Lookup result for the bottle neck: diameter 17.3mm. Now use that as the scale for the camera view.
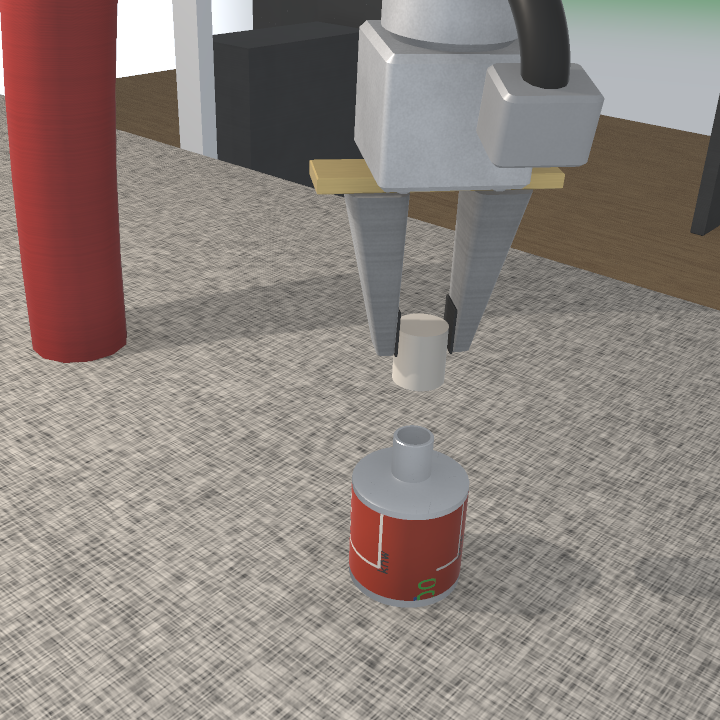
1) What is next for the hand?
It's lined up and straight, so slide it straight on.
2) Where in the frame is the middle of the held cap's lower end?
(418, 378)
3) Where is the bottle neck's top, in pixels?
(413, 435)
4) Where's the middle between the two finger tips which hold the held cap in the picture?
(419, 347)
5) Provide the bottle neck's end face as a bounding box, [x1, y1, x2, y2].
[393, 424, 434, 446]
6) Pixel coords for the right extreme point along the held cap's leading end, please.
(444, 380)
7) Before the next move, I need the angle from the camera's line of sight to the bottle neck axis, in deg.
58 deg
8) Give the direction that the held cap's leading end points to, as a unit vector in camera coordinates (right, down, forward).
[-0.03, 0.88, 0.47]
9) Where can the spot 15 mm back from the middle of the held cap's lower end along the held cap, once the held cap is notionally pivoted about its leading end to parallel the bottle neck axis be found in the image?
(420, 346)
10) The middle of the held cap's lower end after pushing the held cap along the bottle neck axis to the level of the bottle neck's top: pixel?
(413, 435)
